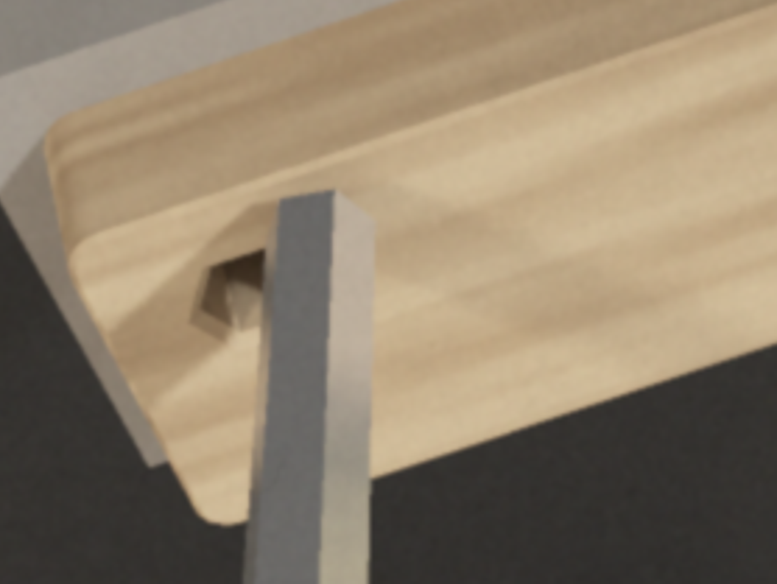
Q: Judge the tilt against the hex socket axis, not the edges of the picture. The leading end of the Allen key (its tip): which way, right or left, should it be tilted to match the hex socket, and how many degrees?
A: Left, 14°

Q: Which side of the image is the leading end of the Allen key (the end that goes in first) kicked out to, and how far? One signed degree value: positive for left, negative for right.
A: -14°

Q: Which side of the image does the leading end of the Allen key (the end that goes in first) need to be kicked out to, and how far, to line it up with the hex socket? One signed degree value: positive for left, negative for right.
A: 14°

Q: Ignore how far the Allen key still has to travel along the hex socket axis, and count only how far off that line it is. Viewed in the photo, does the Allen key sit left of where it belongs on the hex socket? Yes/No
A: No

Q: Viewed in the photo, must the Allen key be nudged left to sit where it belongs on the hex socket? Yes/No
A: Yes

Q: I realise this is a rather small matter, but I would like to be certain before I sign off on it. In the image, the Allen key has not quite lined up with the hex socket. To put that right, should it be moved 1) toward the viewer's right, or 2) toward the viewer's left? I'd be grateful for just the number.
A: 2

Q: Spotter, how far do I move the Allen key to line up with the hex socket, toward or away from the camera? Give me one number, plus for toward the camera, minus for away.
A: -6.4 mm
